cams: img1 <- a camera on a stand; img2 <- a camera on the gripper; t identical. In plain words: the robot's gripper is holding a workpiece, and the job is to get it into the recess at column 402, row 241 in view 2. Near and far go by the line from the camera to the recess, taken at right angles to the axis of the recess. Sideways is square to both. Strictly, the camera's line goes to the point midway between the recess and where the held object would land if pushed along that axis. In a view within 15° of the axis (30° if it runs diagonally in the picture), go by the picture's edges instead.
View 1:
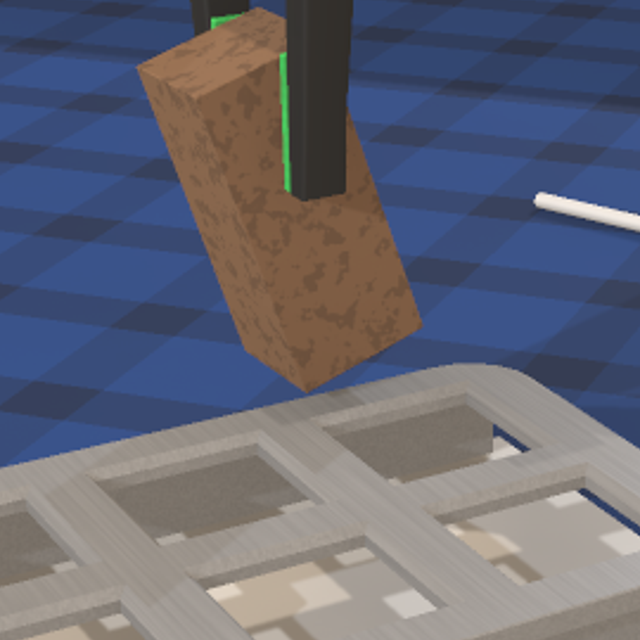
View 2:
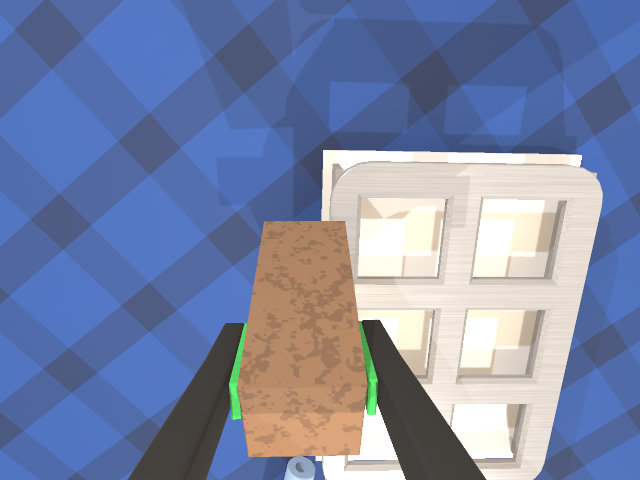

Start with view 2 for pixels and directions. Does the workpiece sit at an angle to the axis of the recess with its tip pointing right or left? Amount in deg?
right, 7°
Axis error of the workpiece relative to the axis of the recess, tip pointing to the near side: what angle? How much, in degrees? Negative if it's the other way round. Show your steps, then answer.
Tip at (305, 253)
50 mm back along its center line: (304, 348)
If it were straight, that would be at (307, 308)
The difference has a component of 39.4 px to the far side
At about 2.97 px/mm, that's 39.4 / 2.97 = 13.3 mm
Its back end leans asin(13.3 / 50) = 15° that way, so its tip points to the near side
Answer: 15
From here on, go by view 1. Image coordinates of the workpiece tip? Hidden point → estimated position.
(333, 339)
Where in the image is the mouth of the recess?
(433, 430)
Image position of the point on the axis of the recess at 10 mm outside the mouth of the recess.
(432, 388)
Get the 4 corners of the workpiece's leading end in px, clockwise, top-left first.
(245, 351), (358, 288), (423, 327), (306, 394)
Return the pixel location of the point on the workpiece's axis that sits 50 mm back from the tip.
(265, 151)
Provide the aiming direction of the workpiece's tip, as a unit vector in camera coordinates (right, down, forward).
[0.25, 0.86, 0.44]
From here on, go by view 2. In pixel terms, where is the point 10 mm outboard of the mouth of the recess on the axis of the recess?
(408, 248)
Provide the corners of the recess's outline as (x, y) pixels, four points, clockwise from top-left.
(362, 198), (449, 199), (440, 280), (358, 280)
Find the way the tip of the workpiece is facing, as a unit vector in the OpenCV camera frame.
[-0.02, -0.56, 0.83]
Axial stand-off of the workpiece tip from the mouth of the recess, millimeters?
7.5 mm
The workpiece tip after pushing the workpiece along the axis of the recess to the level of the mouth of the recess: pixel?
(304, 247)
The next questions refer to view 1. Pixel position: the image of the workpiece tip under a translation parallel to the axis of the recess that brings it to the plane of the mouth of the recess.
(334, 369)
